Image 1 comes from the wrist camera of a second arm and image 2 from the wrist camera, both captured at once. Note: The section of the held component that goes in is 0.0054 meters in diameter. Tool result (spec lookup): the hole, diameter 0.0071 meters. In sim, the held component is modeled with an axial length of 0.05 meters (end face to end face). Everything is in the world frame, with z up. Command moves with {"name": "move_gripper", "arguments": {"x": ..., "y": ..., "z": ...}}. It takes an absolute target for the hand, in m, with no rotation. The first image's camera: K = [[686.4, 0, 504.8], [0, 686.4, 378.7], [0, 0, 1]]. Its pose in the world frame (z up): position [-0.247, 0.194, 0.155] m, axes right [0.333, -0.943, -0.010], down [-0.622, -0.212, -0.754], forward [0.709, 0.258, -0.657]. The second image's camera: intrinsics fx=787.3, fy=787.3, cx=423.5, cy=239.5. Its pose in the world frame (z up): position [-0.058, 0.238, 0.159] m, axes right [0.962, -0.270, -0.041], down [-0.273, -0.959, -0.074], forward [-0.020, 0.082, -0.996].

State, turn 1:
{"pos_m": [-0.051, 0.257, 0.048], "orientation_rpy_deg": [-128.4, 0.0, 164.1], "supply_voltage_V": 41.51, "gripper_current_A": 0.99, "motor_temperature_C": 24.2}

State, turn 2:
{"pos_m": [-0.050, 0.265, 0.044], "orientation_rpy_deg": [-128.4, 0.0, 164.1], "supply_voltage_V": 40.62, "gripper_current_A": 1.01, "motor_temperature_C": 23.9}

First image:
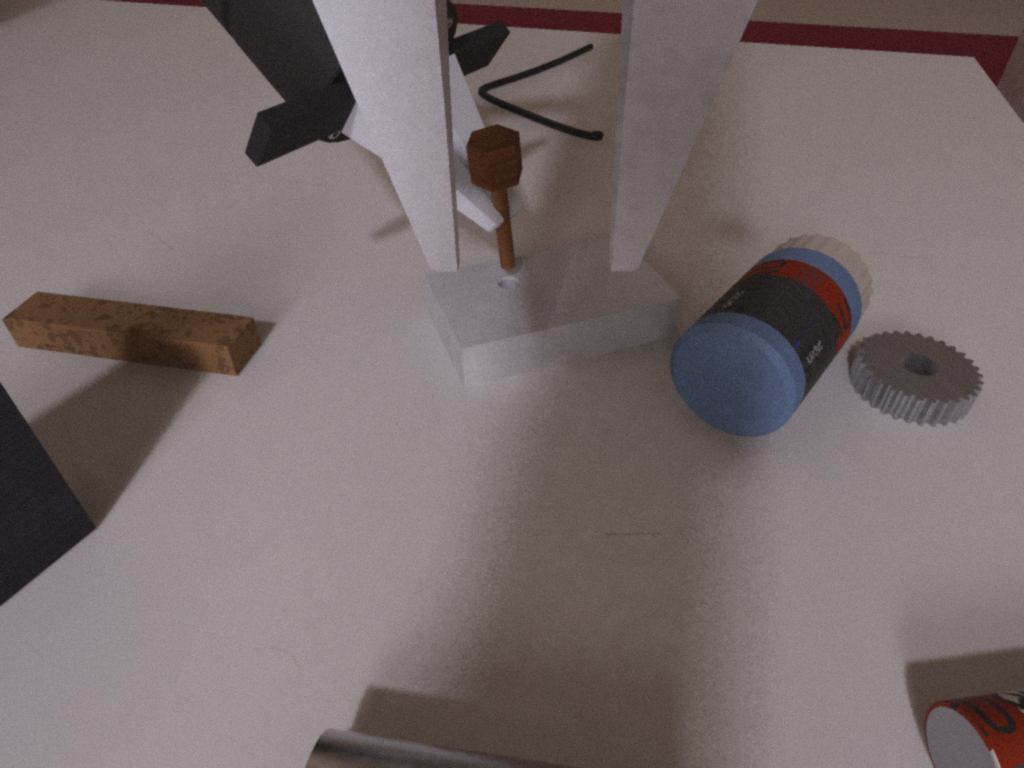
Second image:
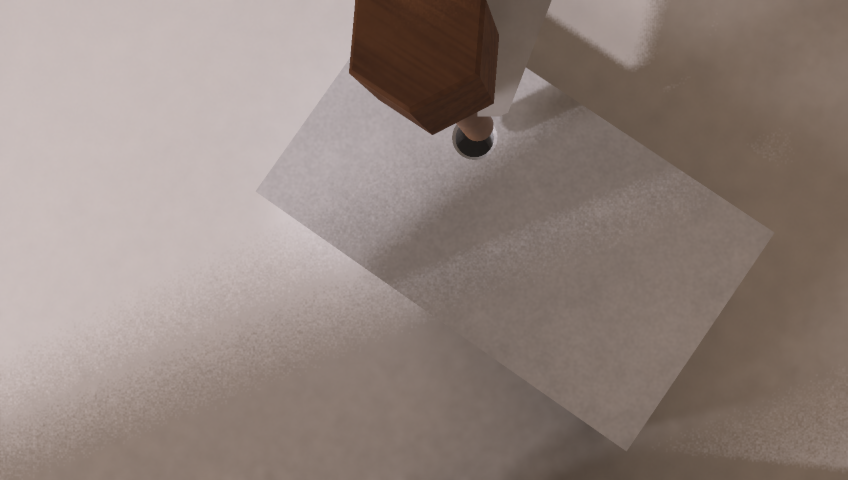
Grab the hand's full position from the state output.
[-0.050, 0.265, 0.044]

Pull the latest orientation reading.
[-128.4, 0.0, 164.1]
